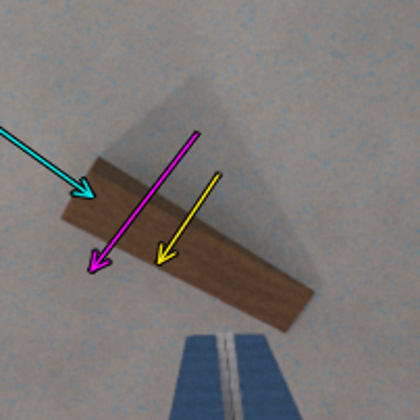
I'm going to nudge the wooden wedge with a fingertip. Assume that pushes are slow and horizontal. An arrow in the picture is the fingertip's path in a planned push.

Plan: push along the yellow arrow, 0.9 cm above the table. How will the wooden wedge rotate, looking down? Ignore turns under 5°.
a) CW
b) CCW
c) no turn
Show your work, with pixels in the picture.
The push goes from (218, 174) to (159, 262).
In the picture, it goes mostly down.
The center of mass is at (164, 234).
The push's line passes right of the center of mass.
Pushing down, right of the center of mass, turns it clockwise.
Answer: a
